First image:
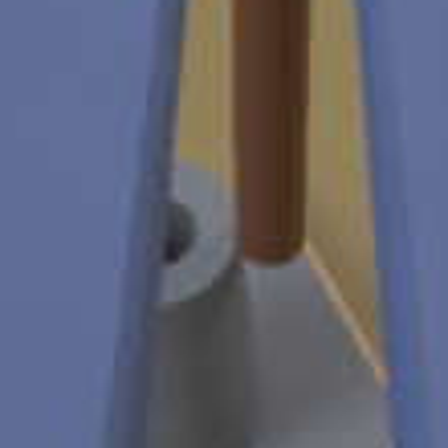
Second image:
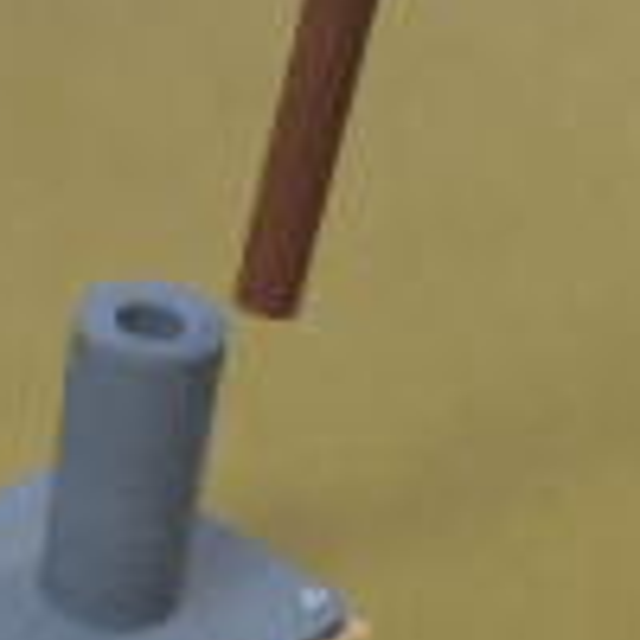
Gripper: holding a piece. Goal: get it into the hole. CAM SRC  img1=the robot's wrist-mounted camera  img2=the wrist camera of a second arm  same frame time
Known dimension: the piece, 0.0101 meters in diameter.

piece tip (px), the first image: x=269, y=234
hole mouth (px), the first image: x=158, y=229
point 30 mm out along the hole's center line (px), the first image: x=134, y=97
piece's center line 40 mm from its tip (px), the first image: x=271, y=44
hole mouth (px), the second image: x=151, y=318
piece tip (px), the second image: x=265, y=303
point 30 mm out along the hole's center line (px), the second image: x=179, y=132
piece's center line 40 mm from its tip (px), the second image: x=329, y=47
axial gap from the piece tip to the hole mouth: 3.4 mm
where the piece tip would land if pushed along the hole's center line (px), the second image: x=261, y=323
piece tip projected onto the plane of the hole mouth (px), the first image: x=271, y=249
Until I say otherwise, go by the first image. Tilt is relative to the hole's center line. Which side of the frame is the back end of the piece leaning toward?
Right
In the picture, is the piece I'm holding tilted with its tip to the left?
Yes
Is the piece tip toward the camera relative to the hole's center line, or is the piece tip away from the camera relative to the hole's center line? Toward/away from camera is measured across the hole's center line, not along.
toward
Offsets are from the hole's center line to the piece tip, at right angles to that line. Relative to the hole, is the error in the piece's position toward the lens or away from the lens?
Toward the lens
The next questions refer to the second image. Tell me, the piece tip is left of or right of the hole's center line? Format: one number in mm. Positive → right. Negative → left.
16.4
